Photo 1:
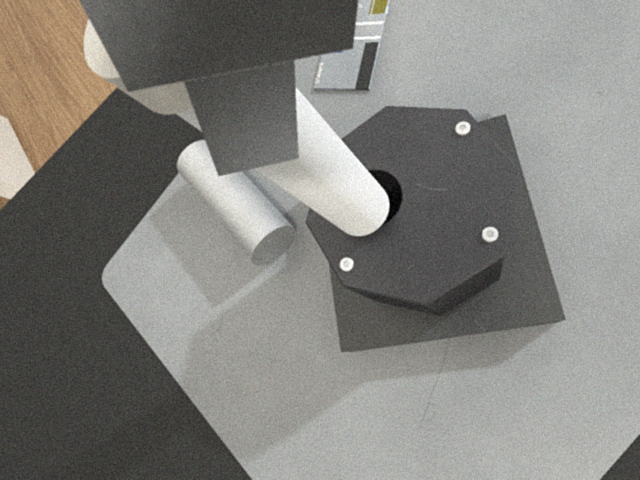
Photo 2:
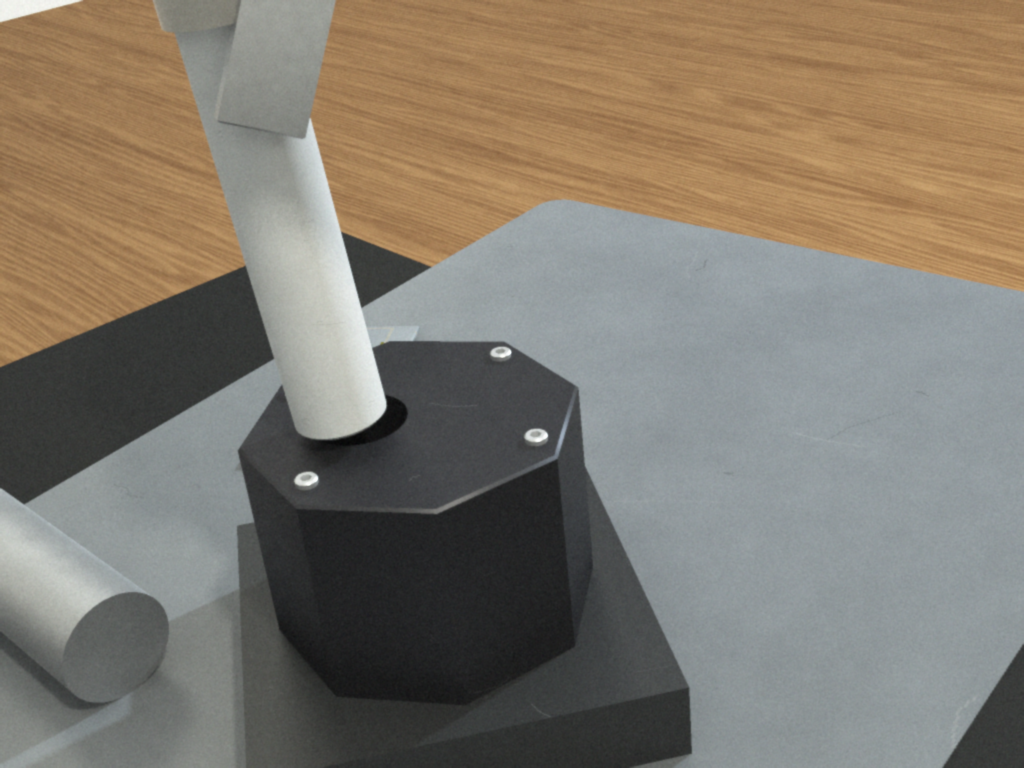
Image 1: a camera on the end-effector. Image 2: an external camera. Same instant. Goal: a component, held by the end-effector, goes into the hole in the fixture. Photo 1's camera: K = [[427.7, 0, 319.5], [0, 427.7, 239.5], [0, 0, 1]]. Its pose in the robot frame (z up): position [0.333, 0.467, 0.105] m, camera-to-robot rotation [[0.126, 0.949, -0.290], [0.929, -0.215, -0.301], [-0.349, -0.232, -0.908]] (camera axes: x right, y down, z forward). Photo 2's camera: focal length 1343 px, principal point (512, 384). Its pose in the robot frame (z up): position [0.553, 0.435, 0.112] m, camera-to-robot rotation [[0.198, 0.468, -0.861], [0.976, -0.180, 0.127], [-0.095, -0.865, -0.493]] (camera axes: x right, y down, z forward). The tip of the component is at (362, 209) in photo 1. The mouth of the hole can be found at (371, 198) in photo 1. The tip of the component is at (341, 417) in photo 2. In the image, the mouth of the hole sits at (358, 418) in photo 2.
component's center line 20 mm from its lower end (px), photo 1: (342, 191)
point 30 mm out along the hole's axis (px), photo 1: (350, 169)
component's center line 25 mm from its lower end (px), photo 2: (314, 323)
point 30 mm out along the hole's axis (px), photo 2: (338, 307)
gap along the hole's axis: 4 mm
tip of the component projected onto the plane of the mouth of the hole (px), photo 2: (344, 432)
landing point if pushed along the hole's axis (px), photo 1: (364, 212)
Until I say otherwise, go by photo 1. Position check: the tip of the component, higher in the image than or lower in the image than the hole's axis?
lower
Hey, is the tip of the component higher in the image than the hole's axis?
no
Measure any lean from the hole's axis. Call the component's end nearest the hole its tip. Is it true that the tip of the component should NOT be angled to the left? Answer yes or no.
no
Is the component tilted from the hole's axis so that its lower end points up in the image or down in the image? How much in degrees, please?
down, 2°
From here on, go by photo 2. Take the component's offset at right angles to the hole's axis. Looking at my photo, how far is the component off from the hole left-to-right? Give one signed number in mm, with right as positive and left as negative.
-4 mm
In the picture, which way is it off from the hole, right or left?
left
